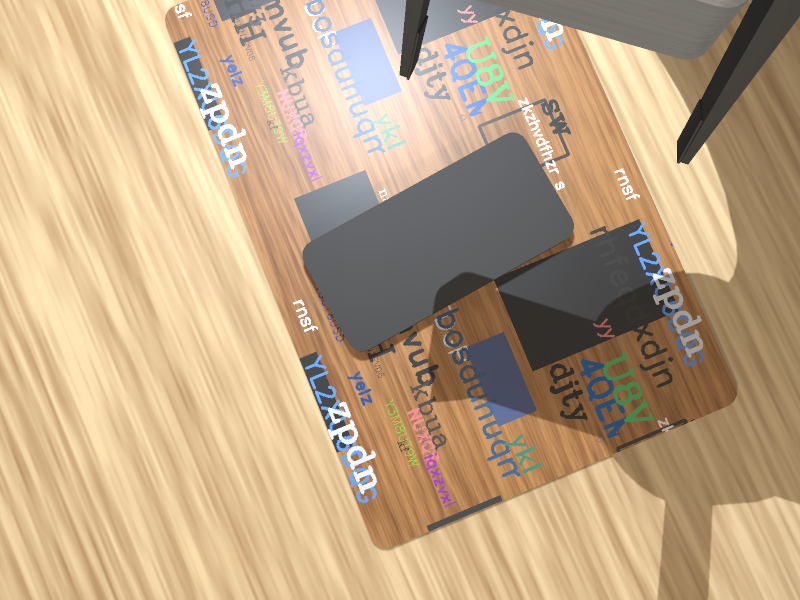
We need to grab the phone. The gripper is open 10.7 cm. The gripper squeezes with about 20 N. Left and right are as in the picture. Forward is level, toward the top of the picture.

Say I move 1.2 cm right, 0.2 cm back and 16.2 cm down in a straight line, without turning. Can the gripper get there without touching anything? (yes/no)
yes
